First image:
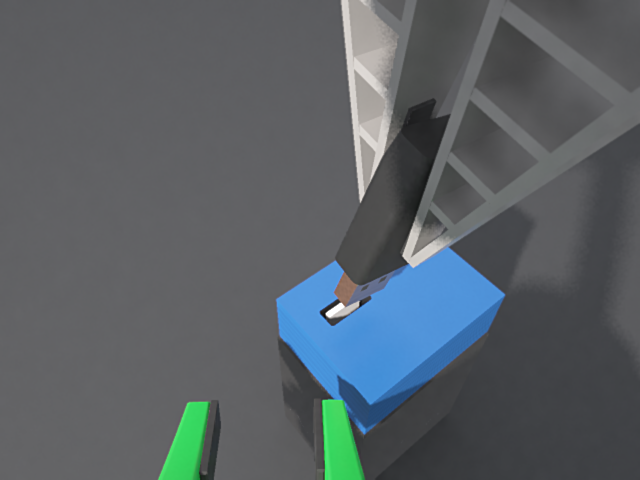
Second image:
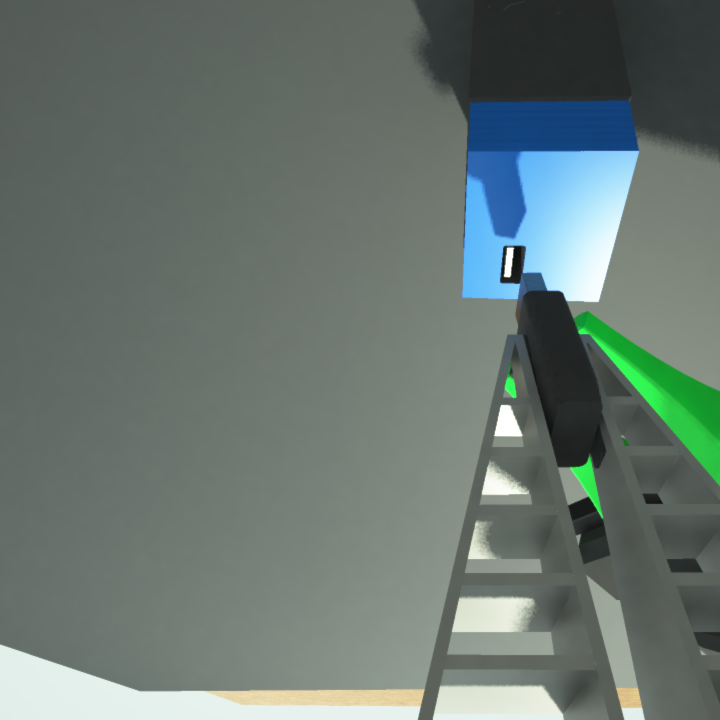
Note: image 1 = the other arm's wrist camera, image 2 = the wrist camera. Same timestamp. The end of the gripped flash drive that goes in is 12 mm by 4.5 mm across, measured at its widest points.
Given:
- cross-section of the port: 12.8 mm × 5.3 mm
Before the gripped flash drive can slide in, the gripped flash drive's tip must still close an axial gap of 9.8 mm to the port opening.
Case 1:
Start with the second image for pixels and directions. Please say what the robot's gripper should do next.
Swing the gripped flash drive's tail end 9° to the left and 12° away from the viewer, pivoting on its tip. Twist it 3° anticlockwise, as seen from its tail end. Shift the gripped flash drive 3.4 mm to the left. Then guide it straight in.
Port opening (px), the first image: (345, 305)
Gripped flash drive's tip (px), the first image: (359, 290)
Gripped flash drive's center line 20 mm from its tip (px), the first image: (391, 233)
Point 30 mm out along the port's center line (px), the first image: (353, 223)
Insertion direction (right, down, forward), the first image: [-0.01, 0.63, 0.78]
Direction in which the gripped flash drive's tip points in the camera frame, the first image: [-0.27, 0.63, 0.73]
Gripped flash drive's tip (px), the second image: (527, 294)
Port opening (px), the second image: (512, 265)
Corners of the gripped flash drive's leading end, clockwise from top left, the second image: (521, 272), (541, 271), (533, 315), (514, 315)
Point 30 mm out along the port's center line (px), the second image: (513, 363)
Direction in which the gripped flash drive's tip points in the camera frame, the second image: [0.01, -0.64, 0.77]
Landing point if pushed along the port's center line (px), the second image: (527, 264)
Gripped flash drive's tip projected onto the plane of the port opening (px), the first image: (356, 313)
